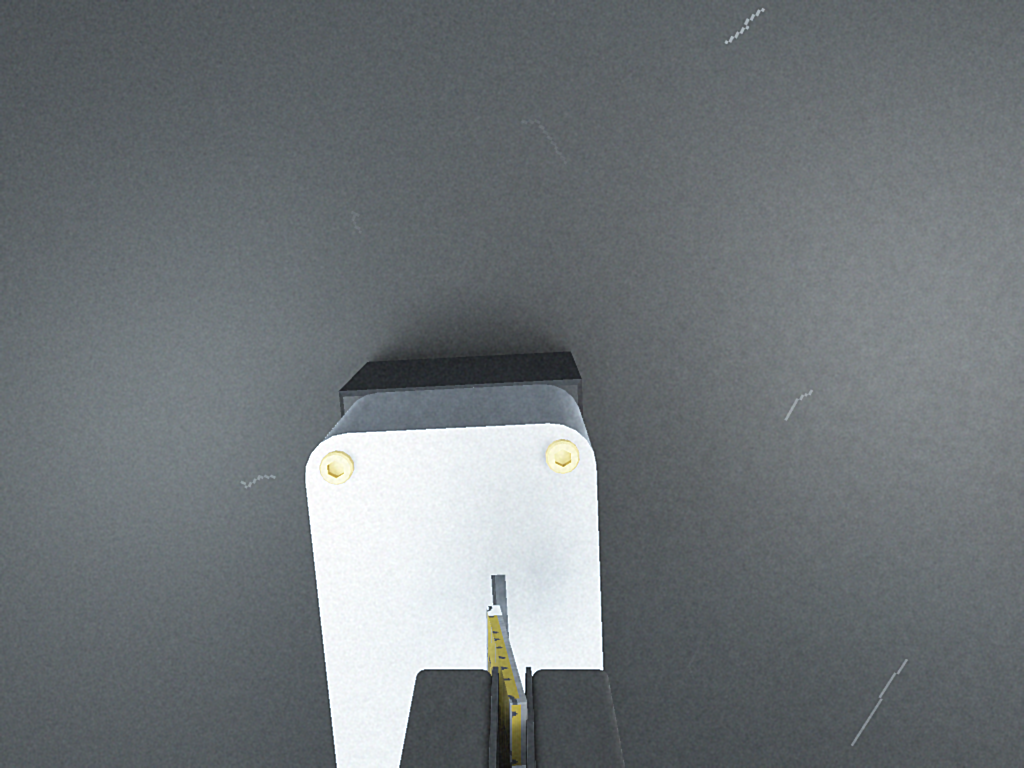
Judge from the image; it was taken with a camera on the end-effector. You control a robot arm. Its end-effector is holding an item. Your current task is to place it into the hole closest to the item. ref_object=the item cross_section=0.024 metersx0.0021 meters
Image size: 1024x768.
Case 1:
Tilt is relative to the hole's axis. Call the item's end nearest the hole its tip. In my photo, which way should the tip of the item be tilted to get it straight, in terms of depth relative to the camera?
Toward the camera

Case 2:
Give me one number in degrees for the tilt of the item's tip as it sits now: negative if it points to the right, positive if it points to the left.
+7°

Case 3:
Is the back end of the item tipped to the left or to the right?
right

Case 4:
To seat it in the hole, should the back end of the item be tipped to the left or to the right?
left

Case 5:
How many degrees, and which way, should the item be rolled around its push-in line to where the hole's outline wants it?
3° counterclockwise.

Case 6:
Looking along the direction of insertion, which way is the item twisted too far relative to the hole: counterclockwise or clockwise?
clockwise

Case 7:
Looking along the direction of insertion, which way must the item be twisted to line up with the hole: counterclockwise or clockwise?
counterclockwise

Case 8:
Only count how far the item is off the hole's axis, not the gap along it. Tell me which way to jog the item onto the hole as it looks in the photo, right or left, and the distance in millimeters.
Right, 1.2 millimeters

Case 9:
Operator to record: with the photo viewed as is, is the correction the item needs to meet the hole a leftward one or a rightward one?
Rightward

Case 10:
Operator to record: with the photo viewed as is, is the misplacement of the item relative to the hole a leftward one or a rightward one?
Leftward
